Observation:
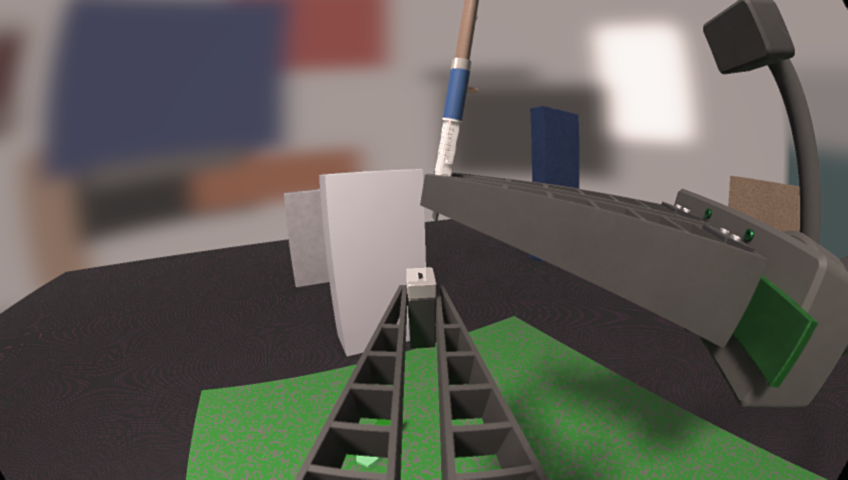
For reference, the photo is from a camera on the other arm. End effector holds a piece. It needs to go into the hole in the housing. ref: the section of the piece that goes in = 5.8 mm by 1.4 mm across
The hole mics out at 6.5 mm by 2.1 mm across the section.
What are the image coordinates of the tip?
(434, 219)
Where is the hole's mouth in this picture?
(420, 275)
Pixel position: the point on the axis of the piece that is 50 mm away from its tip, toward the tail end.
(456, 96)
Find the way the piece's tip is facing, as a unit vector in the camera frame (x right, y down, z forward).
[-0.15, 0.92, 0.36]
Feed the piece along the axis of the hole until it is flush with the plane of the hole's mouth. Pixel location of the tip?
(434, 281)
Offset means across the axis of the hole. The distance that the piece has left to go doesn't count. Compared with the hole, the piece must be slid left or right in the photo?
Left
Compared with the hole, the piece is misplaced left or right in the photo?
Right
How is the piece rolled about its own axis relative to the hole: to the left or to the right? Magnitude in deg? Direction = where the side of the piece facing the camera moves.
Can't tell exactly from this view: probably between 18.0 degrees left and 16.0 degrees right. I'd look again from closer, or from another side.
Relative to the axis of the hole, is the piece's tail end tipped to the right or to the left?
Right
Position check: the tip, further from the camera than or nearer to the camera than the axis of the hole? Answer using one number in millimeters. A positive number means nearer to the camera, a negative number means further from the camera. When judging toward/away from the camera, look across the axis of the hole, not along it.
5
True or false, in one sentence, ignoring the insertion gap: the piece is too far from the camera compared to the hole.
False, it is not too far from the camera.
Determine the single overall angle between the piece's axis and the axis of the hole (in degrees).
9.6 degrees
